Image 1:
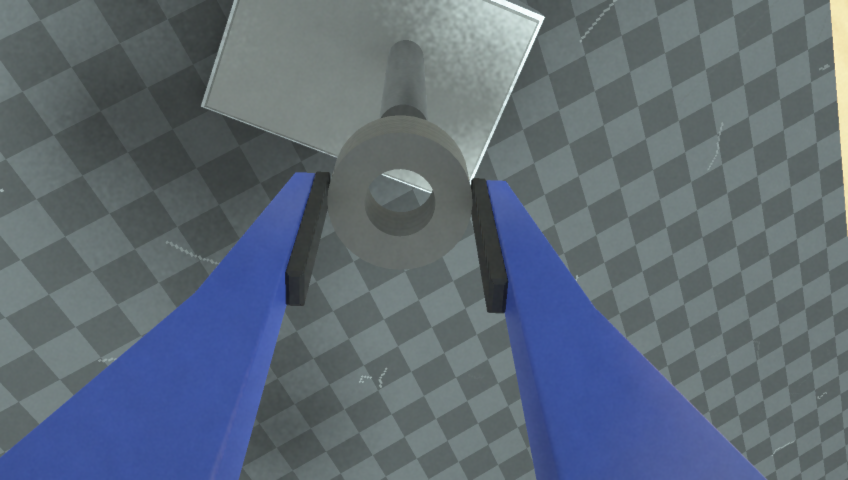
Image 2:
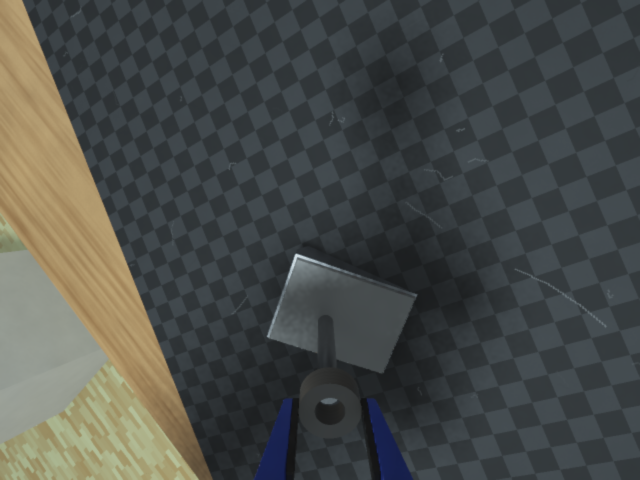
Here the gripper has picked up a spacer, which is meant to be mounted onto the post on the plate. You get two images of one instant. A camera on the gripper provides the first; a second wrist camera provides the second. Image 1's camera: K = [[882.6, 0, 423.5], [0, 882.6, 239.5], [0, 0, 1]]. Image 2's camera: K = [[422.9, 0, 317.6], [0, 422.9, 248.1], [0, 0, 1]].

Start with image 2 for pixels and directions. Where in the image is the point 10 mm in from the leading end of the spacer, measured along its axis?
(330, 411)
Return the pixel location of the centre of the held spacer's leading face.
(329, 393)
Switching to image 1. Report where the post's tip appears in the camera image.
(403, 129)
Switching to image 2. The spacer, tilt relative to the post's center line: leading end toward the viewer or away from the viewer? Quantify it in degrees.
0°
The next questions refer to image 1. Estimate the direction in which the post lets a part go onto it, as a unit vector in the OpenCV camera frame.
[-0.01, -0.37, 0.93]
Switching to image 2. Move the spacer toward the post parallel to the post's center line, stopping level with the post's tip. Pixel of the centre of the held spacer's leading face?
(328, 380)
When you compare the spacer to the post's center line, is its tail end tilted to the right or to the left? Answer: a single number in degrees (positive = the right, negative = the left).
0
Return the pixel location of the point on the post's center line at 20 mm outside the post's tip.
(329, 431)
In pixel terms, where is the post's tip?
(328, 394)
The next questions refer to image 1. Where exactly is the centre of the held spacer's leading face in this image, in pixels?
(400, 181)
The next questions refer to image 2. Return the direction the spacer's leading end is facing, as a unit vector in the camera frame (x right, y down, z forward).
[0.00, -0.26, 0.97]
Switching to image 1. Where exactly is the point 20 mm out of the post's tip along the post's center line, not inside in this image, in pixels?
(401, 166)
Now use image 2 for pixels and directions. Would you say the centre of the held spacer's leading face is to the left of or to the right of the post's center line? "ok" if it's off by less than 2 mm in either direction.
ok
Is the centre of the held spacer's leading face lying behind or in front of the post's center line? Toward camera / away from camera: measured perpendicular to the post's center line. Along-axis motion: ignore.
In front
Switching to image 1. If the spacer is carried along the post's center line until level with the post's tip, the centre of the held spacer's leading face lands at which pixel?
(401, 165)
